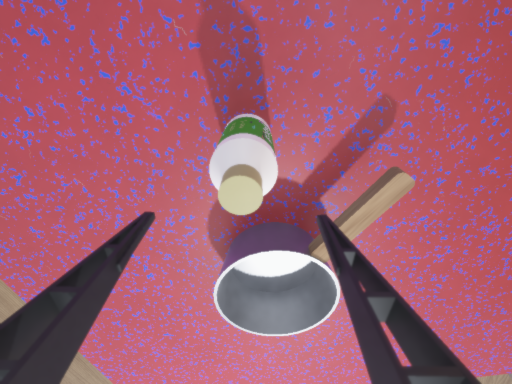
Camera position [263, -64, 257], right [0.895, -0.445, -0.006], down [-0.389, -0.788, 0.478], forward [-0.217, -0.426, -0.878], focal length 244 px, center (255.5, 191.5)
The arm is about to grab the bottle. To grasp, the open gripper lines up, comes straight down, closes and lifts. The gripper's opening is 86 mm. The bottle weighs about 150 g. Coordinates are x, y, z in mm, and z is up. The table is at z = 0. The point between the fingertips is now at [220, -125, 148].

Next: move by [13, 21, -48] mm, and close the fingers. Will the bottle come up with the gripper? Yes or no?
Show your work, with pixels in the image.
Open fingertips: [177, 142] and [308, 145]
Their height above the table: 100 mm
Way in: clear.
Between the pads: nothing. They close 7 mm to the side of it.
Answer: No

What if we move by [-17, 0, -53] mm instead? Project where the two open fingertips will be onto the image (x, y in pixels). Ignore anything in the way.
[163, 183] and [280, 185]

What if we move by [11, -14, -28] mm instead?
[197, 201] and [330, 203]

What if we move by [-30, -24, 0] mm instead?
[139, 262] and [283, 264]

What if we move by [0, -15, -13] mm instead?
[178, 220] and [320, 223]
